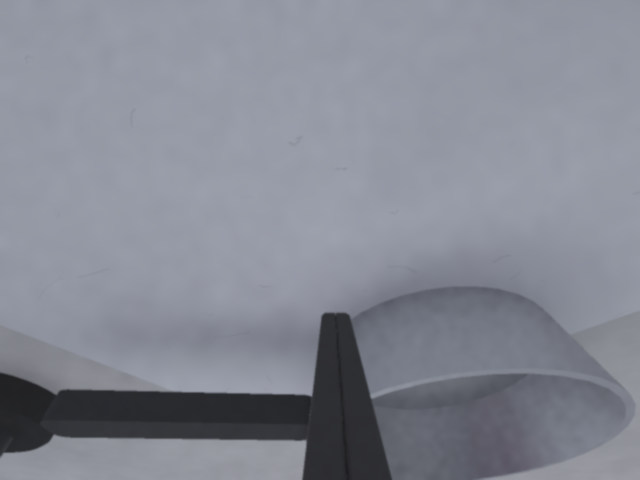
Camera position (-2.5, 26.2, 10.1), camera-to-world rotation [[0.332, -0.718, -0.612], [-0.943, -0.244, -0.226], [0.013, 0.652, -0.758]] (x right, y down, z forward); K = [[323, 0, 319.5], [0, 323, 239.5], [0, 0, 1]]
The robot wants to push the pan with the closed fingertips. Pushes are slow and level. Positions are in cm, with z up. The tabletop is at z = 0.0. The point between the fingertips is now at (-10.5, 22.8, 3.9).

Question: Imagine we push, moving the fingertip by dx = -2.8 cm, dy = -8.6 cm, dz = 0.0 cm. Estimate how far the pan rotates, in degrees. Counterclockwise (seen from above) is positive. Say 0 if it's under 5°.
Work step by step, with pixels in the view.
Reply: The push goes from (334, 321) to (495, 395).
In the view, it goes mostly right.
The center of mass is at (425, 384). Projected to the push's height, it's at (436, 430).
The push's line passes above the center of mass.
Pushing right, above the center of mass, turns it clockwise.
Answer: -25
